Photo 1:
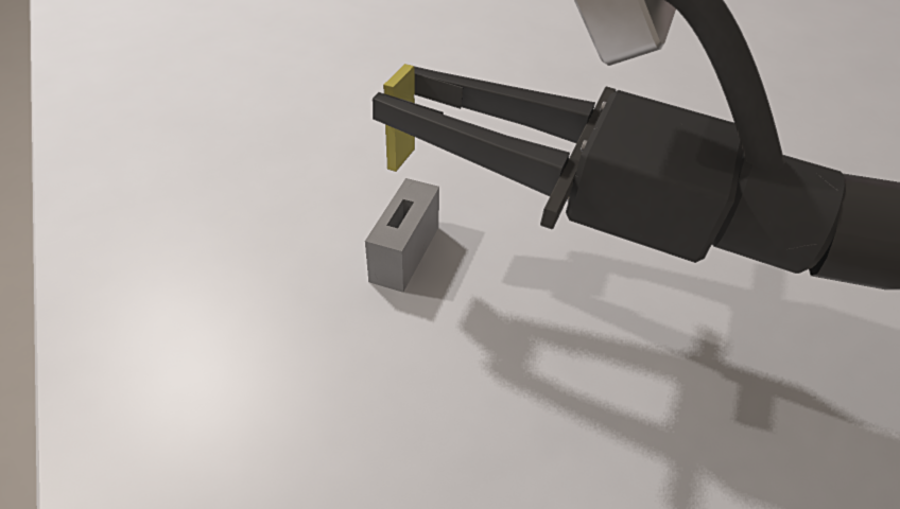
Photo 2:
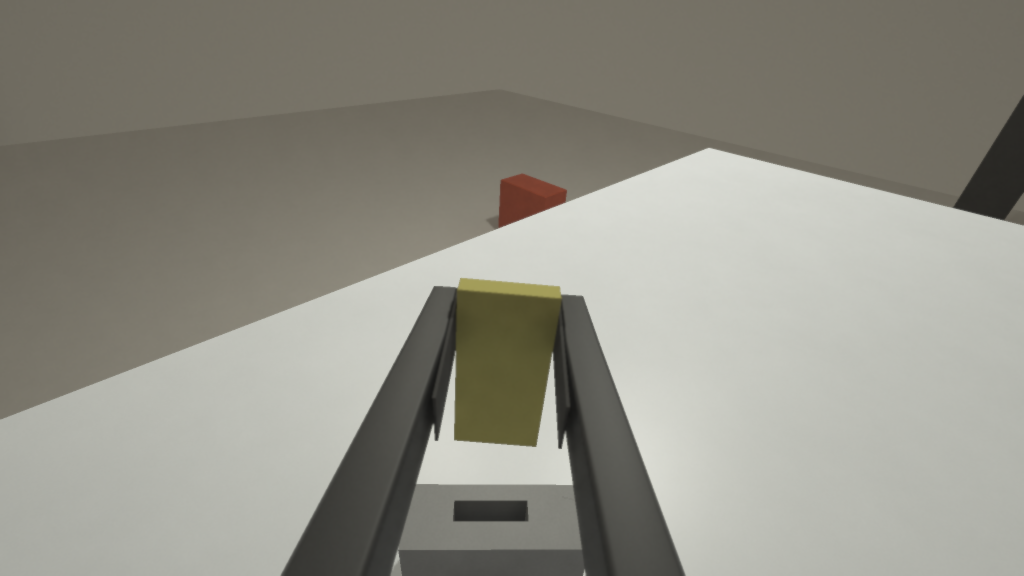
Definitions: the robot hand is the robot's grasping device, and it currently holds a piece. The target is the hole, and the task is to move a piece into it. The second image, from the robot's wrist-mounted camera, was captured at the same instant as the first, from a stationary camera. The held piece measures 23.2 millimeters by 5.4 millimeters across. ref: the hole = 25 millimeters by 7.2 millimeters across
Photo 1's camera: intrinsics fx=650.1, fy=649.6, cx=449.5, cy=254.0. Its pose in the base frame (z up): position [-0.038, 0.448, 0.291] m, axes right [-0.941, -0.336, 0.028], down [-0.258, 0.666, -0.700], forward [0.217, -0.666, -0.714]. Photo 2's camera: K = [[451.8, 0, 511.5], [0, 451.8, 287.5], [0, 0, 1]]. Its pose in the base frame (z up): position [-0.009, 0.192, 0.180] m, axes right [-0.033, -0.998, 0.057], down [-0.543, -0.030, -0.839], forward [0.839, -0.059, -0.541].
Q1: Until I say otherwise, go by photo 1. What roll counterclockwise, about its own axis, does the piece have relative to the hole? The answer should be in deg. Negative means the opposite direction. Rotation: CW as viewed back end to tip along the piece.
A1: -4
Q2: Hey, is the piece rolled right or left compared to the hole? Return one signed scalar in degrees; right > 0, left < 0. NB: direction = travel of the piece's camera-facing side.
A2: -4
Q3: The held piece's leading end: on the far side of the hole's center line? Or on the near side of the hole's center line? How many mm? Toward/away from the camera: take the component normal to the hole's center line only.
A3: 1 mm to the near side
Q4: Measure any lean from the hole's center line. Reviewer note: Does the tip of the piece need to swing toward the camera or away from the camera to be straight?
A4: The tip needs to swing 2° away from the camera.
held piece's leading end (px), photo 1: x=401, y=159
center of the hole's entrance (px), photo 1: x=400, y=213
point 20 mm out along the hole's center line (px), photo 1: x=399, y=187
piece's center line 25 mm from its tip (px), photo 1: x=400, y=119
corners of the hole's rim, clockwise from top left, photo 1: x=403, y=199, x=414, y=201, x=397, y=228, x=386, y=225
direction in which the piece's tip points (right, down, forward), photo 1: [-0.03, 0.72, 0.69]
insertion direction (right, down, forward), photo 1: [-0.03, 0.70, 0.71]
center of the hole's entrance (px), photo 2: x=490, y=510
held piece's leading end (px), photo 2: x=495, y=436
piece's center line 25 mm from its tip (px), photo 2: x=501, y=371
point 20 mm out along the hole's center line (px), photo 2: x=493, y=474
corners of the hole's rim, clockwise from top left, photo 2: x=454, y=500, x=527, y=500, x=528, y=521, x=452, y=521
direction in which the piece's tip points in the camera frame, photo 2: [-0.08, 0.84, 0.53]
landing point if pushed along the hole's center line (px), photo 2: x=491, y=515
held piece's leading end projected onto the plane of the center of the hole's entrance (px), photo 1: x=403, y=214
